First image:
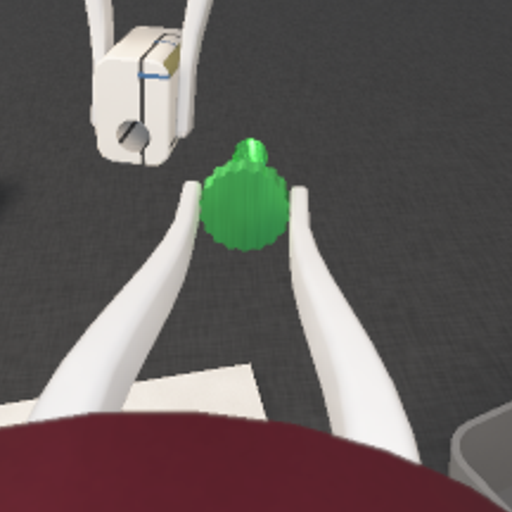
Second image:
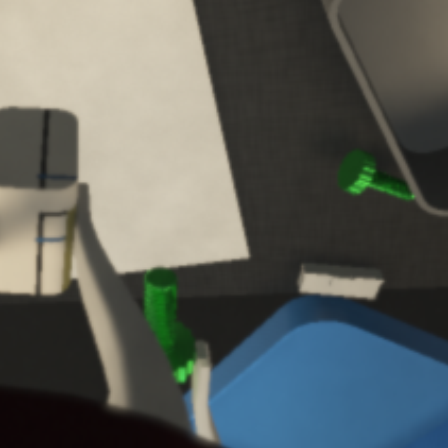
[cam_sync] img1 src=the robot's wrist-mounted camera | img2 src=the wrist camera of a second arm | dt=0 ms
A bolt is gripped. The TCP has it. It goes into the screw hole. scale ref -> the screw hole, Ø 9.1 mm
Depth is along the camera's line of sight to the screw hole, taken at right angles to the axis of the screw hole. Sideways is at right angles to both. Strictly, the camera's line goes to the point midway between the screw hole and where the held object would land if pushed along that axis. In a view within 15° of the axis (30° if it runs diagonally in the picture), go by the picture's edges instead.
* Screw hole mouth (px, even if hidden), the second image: (31, 230)
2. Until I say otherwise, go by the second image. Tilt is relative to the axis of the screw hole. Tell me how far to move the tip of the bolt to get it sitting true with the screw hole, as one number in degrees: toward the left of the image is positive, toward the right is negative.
-6°
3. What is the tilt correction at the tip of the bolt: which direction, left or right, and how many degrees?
Right, 6°
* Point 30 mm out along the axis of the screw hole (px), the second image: (29, 313)
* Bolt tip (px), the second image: (161, 277)
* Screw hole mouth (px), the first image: (133, 136)
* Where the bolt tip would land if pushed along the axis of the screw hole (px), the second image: (166, 245)
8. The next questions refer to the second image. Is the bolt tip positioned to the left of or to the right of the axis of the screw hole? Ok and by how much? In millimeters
32.3 mm right
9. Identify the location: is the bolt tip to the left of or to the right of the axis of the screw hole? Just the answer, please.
Right
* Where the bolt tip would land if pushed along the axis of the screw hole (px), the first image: (256, 136)
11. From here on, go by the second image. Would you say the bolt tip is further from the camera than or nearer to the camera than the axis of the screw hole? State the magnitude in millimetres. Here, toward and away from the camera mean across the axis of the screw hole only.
0.0 mm
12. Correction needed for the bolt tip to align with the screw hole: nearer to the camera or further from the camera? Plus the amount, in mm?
0.0 mm
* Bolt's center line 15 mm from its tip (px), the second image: (160, 318)
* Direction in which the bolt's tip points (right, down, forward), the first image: [0.04, -0.39, 0.92]
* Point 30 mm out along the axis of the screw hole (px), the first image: (97, 185)
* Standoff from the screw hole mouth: 10.7 mm
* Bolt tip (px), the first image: (250, 153)
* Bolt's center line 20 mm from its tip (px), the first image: (246, 189)
